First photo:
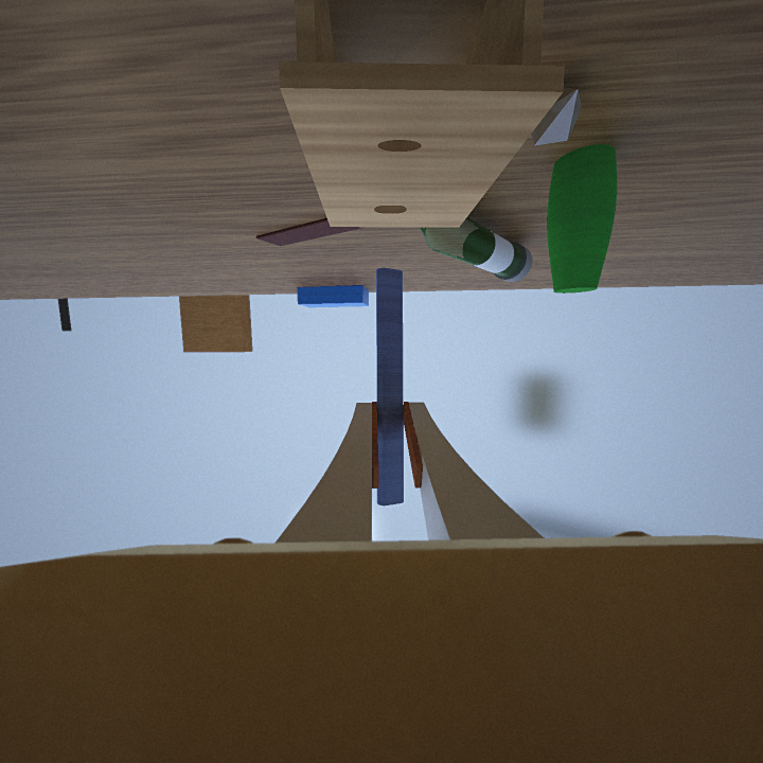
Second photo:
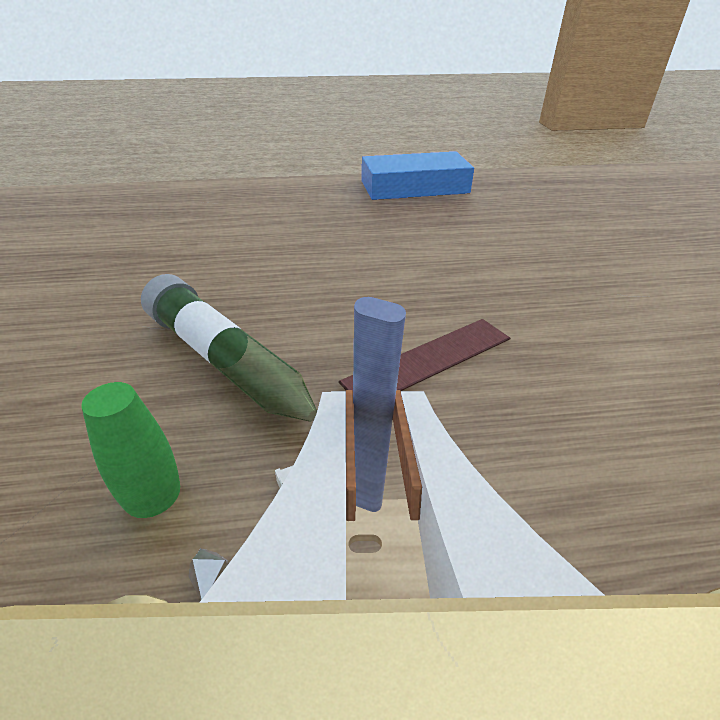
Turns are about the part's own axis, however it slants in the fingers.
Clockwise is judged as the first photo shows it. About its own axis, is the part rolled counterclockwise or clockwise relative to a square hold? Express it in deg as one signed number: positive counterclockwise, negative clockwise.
-22

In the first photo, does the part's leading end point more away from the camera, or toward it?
Away
